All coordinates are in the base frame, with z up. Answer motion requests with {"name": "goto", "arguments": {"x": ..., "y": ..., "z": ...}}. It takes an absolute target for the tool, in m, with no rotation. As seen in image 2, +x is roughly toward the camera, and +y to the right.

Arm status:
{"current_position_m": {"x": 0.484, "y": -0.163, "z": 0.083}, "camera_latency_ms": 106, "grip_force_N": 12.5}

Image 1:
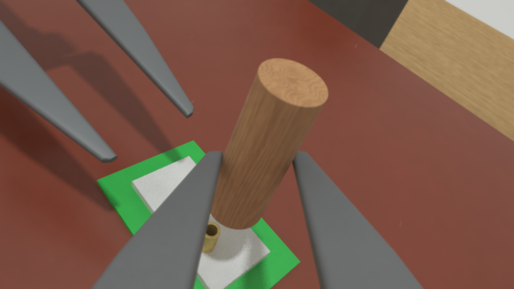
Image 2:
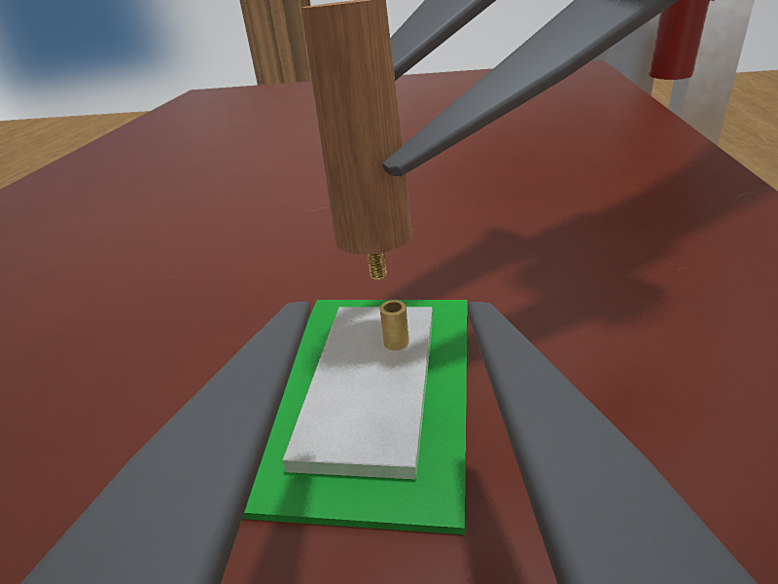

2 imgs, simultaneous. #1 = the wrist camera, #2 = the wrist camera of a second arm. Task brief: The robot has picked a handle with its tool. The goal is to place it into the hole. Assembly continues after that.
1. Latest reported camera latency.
106 ms
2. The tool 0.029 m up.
{"name": "goto", "arguments": {"x": 0.484, "y": -0.163, "z": 0.112}}
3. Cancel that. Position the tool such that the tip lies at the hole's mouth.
{"name": "goto", "arguments": {"x": 0.488, "y": -0.159, "z": 0.072}}
